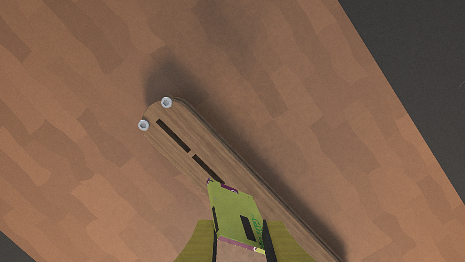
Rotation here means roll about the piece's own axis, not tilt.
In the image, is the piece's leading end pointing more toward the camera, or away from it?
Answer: Away
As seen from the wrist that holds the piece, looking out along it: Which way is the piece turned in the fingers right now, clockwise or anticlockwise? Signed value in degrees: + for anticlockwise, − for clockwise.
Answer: -31
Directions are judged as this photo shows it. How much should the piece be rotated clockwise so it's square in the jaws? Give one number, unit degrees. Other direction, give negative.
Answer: -31
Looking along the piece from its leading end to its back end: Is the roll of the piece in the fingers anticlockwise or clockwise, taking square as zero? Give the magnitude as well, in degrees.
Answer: Anticlockwise, 31 degrees
